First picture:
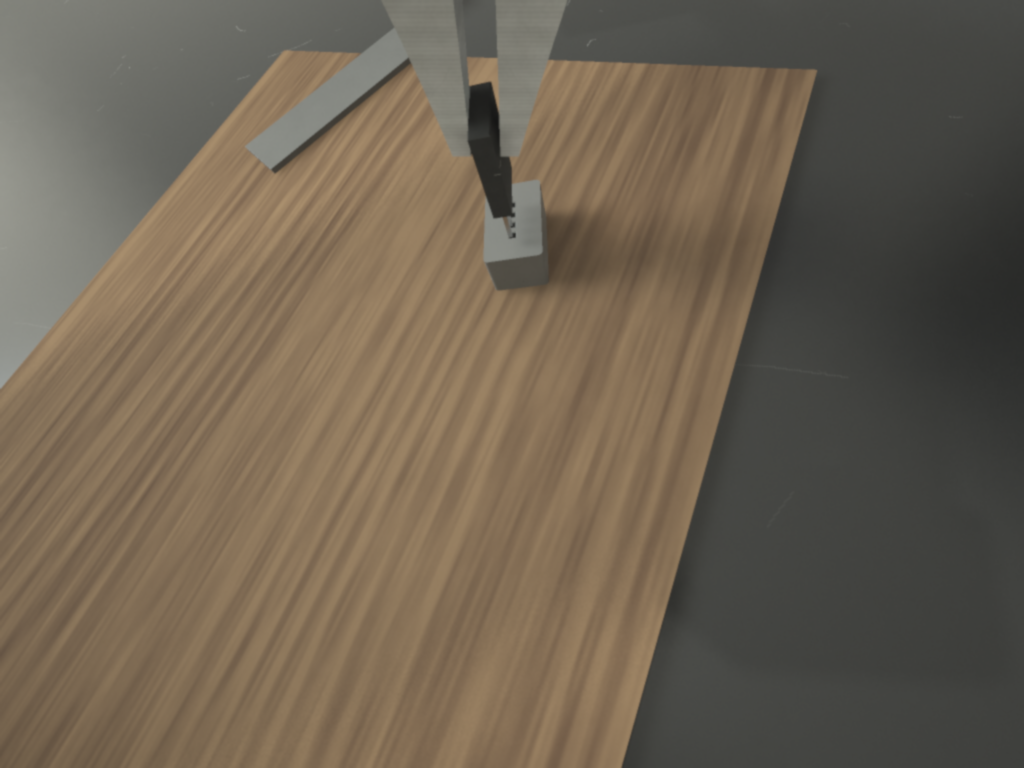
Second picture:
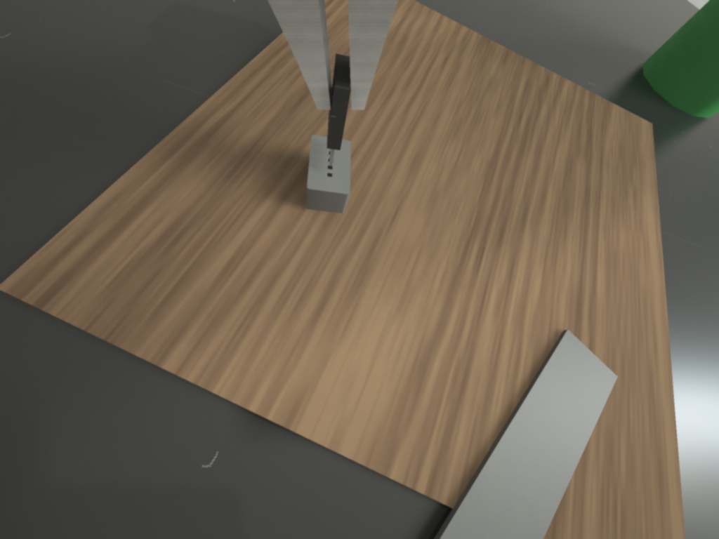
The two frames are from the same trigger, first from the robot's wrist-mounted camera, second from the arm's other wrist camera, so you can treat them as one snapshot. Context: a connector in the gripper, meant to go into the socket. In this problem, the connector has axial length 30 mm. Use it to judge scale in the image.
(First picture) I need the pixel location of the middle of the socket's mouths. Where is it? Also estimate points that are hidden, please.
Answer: (512, 219)
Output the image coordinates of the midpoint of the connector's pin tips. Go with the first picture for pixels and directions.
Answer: (510, 218)
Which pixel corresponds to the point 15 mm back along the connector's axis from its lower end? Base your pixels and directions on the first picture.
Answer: (497, 171)
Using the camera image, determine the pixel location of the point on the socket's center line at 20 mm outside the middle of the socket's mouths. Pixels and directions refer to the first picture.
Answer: (493, 153)
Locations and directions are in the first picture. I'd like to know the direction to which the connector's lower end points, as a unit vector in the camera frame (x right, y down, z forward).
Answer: [0.20, 0.35, 0.92]
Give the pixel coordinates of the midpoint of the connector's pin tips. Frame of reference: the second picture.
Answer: (331, 153)
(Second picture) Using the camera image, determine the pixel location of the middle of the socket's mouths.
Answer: (330, 163)
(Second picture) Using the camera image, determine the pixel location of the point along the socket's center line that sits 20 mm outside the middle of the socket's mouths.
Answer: (338, 117)
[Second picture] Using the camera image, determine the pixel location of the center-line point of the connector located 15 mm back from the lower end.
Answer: (336, 117)
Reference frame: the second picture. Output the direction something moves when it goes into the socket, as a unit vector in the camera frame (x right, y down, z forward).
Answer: [-0.21, 0.39, 0.90]
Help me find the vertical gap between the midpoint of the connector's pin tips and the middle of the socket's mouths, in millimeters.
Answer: 2.6
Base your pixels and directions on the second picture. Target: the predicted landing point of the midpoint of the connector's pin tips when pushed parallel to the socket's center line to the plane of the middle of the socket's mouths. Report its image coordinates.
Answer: (330, 158)
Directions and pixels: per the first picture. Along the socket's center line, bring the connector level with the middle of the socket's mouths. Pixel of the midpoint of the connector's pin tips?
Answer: (512, 226)
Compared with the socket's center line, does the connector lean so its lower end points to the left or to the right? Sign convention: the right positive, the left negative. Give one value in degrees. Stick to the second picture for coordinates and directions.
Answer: 1.0
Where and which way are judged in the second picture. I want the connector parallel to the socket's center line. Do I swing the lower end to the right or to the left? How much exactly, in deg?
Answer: 1.0° left
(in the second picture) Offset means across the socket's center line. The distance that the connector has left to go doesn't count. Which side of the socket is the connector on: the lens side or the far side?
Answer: the far side
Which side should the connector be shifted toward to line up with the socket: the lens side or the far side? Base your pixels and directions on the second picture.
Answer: the lens side
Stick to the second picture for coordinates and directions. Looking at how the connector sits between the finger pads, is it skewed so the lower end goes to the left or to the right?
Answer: Left
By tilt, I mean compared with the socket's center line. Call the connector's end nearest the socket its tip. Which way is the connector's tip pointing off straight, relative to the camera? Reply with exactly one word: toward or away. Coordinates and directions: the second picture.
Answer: toward
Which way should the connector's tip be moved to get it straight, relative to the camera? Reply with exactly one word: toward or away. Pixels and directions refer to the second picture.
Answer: away
